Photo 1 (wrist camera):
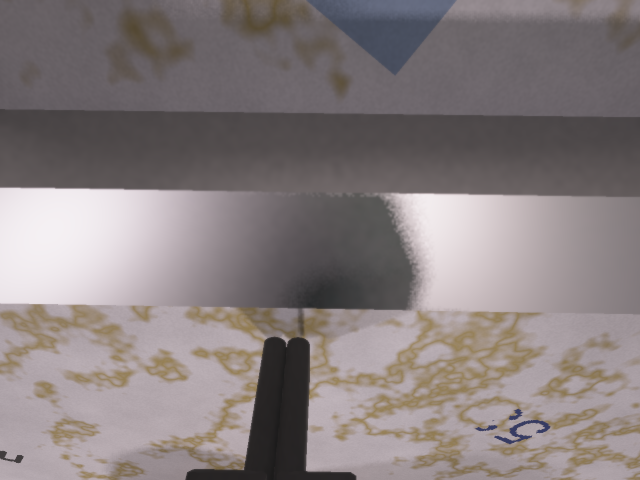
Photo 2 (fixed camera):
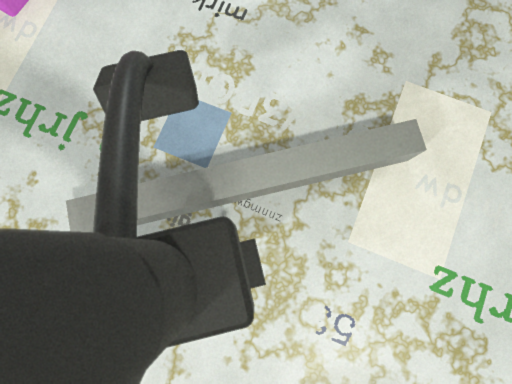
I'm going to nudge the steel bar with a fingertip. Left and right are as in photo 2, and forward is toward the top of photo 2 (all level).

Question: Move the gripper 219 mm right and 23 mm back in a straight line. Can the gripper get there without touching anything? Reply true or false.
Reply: true
